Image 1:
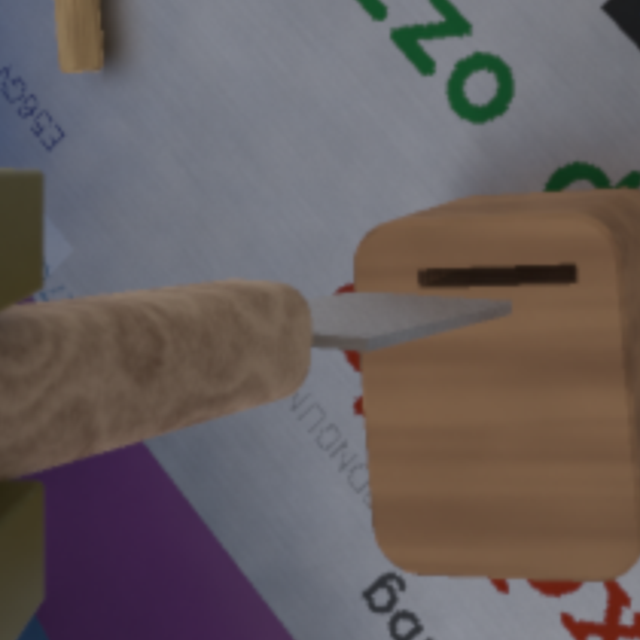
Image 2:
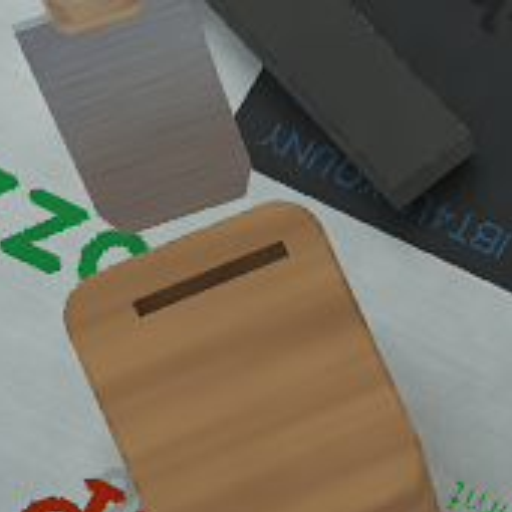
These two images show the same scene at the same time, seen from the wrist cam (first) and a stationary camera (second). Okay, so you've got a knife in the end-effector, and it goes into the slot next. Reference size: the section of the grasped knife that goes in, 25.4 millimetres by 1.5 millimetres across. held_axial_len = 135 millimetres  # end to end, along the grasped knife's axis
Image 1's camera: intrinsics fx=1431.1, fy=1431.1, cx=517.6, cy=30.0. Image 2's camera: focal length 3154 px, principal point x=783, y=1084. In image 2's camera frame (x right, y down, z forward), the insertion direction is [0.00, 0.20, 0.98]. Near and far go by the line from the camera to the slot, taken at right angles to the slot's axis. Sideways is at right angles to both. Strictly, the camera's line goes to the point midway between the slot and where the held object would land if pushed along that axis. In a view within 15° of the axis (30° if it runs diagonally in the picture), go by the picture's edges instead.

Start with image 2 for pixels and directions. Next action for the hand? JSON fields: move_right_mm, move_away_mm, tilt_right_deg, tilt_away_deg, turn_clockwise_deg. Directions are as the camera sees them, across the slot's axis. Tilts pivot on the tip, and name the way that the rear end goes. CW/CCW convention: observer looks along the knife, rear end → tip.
{"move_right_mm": 0.0, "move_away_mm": -0.3, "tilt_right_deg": 1, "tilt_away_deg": -6, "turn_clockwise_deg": -5}
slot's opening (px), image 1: x=496, y=276
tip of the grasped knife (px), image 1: x=447, y=299
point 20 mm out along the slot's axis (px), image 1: x=452, y=298
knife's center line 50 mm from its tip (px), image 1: x=284, y=332
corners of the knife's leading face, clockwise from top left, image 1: x=384, y=292, x=511, y=300, x=511, y=306, x=384, y=297
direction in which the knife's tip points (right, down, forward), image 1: [0.32, 0.10, 0.94]
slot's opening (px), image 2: x=210, y=278
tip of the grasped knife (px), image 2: x=185, y=214
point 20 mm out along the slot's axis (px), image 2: x=188, y=222
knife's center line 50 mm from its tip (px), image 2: x=106, y=23
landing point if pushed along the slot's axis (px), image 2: x=210, y=277
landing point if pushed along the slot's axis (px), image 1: x=496, y=274
